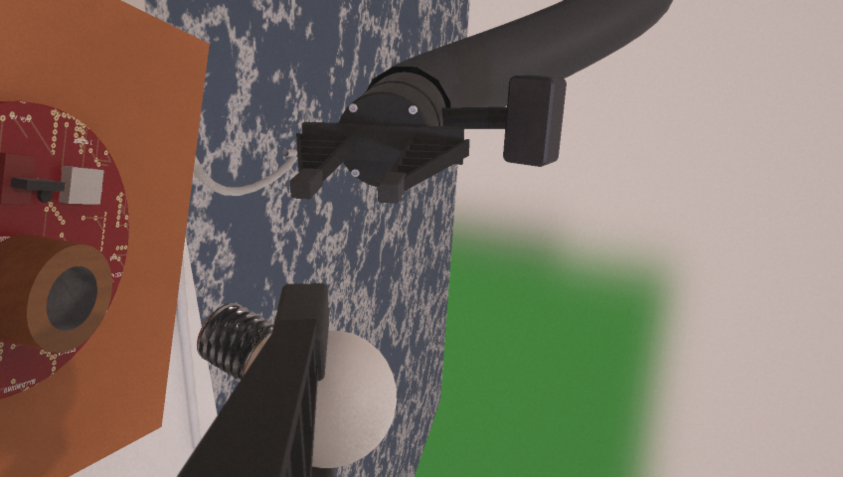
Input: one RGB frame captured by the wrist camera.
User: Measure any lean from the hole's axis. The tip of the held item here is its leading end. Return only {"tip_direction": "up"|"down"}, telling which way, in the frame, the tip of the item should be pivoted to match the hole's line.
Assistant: {"tip_direction": "down"}
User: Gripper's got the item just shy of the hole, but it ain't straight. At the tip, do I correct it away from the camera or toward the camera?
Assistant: Toward
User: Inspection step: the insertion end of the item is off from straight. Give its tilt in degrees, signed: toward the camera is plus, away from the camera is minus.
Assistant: -7°
